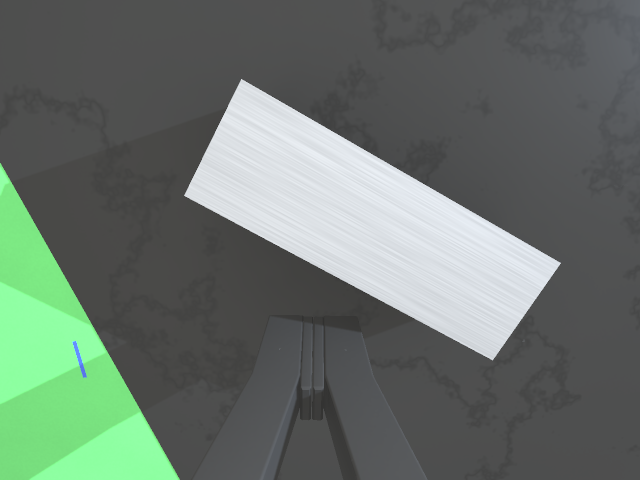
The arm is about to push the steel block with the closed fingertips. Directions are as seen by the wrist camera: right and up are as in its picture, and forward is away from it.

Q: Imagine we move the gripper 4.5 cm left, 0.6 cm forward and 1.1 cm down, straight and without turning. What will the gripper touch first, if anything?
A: Nothing

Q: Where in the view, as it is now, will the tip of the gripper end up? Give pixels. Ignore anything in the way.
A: (145, 368)

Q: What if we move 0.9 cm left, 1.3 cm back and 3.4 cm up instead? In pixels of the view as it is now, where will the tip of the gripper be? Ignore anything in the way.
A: (273, 191)

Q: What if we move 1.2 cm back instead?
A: (312, 342)
